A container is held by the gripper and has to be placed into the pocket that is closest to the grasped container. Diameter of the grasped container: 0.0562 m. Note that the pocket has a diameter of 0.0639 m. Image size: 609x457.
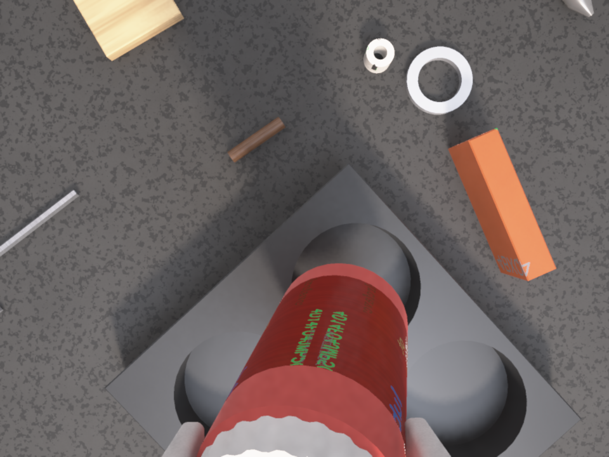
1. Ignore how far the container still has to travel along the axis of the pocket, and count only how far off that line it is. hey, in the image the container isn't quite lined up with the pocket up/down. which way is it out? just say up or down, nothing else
down
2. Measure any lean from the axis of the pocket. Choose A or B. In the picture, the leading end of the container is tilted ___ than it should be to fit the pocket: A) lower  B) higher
B
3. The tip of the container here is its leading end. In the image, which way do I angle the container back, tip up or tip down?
Tip down
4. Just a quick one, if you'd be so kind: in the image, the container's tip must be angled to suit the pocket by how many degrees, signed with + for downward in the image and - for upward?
+15°
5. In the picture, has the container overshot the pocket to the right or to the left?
It has overshot to the left.
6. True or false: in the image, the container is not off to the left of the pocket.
False
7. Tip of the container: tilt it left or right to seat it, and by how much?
Left by 12°
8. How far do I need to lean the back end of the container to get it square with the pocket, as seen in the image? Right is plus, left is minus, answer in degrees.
12°
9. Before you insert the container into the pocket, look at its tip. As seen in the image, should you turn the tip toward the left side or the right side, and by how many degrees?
The left side, 12 degrees
